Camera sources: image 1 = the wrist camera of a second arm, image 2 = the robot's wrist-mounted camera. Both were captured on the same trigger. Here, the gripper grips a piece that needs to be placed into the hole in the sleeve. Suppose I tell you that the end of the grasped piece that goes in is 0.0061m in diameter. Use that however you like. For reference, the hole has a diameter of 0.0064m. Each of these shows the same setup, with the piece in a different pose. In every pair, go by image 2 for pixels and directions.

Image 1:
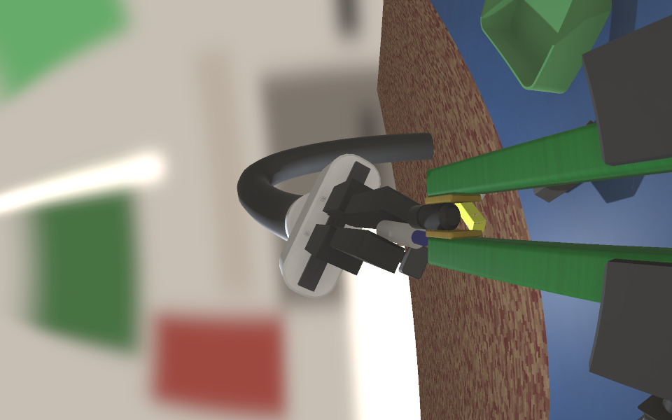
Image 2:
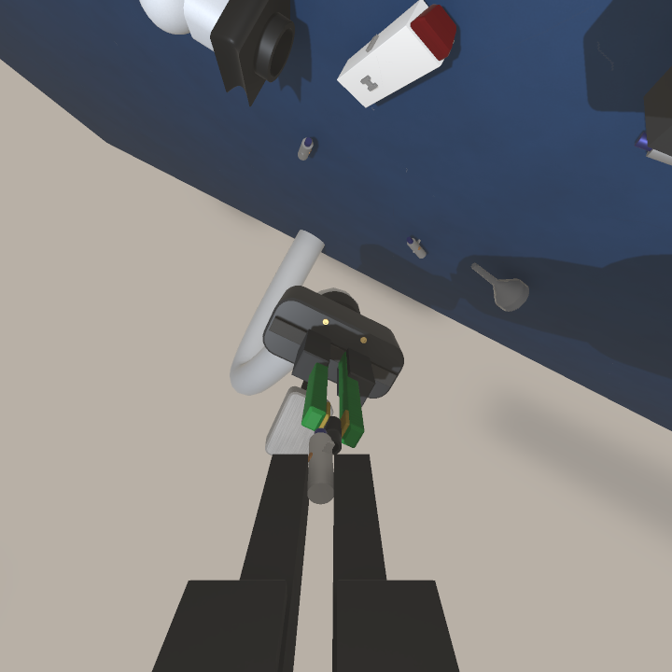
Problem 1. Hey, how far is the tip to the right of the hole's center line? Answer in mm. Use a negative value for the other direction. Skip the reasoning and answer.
-5.9
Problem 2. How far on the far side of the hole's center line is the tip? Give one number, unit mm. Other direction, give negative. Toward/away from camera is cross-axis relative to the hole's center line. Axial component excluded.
-9.3
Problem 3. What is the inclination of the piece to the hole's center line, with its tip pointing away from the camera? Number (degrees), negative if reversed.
-5
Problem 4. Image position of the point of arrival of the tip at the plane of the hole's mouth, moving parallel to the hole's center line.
[320, 429]

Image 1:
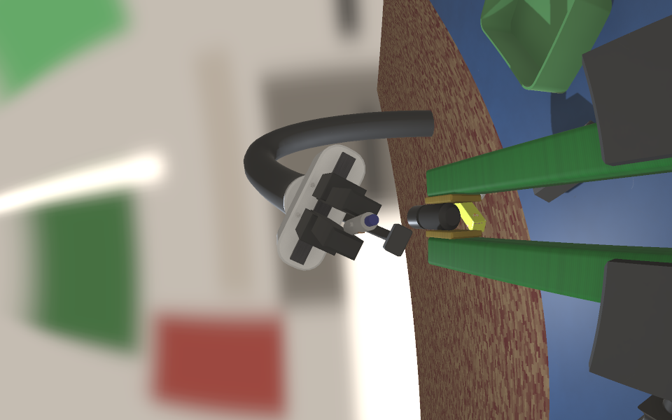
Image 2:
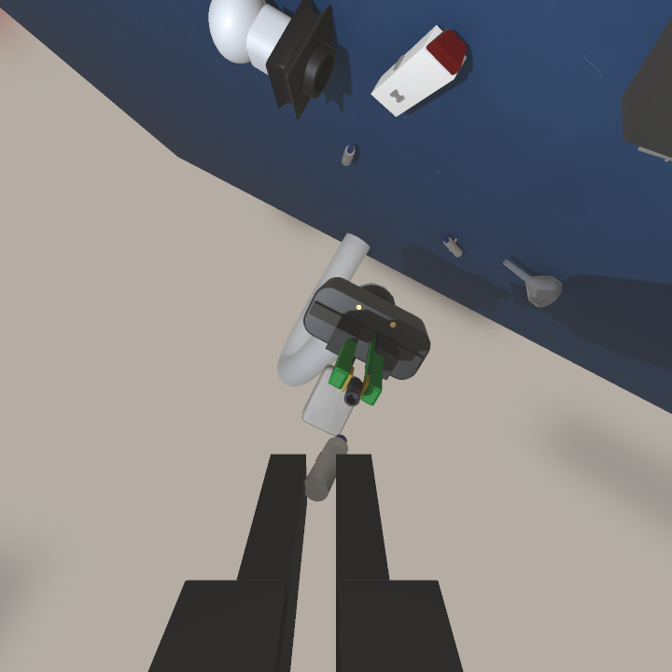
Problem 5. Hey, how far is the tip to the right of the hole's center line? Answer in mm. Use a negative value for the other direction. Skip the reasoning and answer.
-1.1
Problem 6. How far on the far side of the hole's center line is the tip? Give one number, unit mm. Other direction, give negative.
0.5
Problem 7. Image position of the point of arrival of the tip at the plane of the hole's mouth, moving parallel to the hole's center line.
[349, 399]

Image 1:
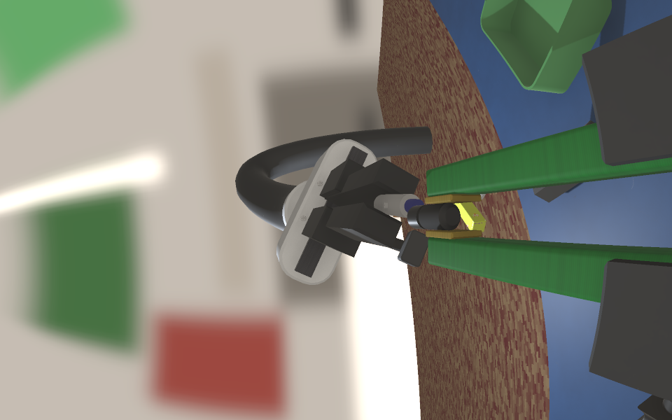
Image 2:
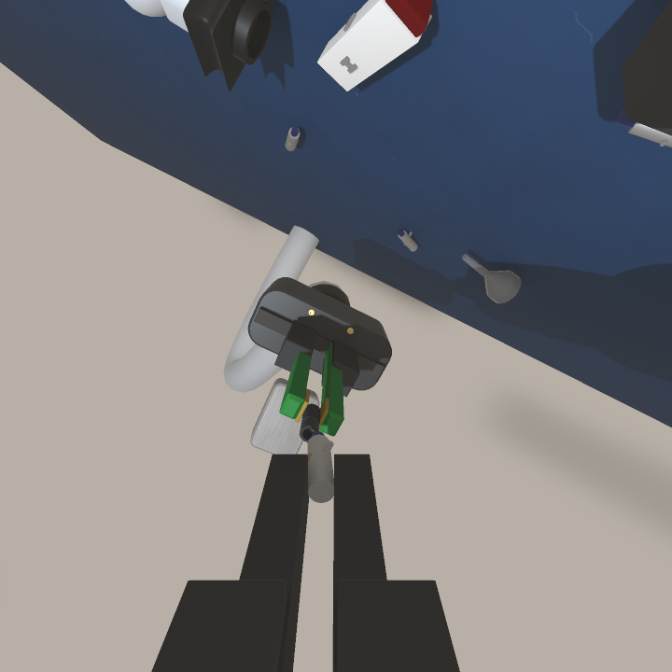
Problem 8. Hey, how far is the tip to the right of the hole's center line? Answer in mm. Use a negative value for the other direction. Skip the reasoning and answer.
4.3
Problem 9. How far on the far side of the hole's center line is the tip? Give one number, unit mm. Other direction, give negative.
0.4
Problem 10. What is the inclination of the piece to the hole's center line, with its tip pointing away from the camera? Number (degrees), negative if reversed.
0
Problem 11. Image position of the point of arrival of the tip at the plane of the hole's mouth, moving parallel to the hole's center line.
[318, 435]

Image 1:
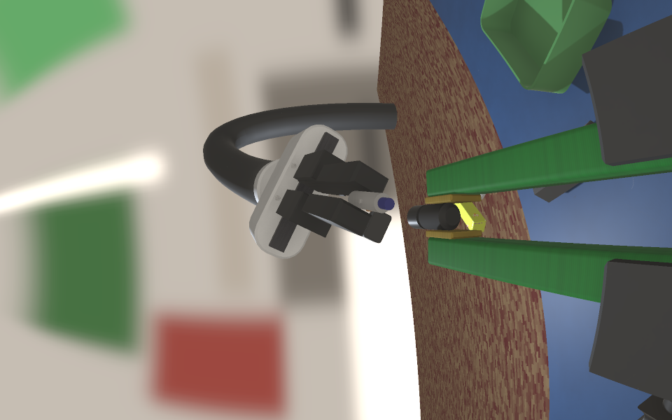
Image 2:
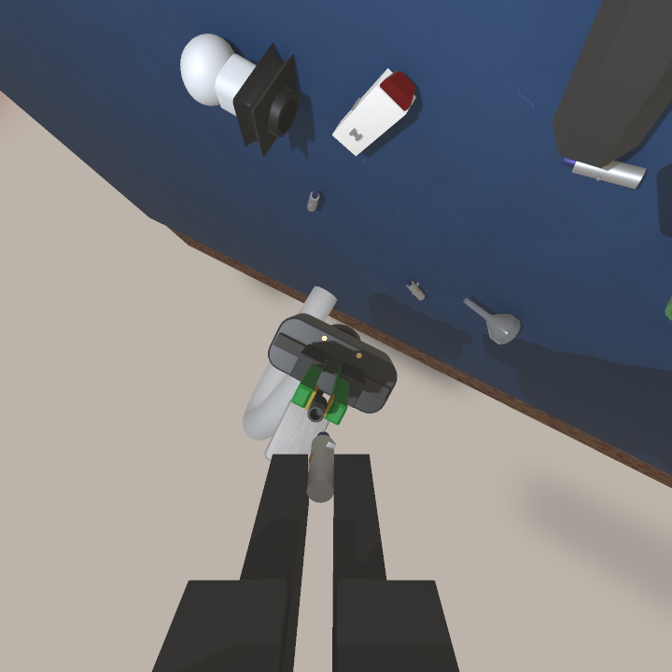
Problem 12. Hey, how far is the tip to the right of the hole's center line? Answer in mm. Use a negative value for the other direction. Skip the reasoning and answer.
6.8
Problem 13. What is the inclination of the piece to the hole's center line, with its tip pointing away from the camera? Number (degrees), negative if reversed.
-9
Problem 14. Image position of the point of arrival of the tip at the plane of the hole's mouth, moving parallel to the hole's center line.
[328, 417]
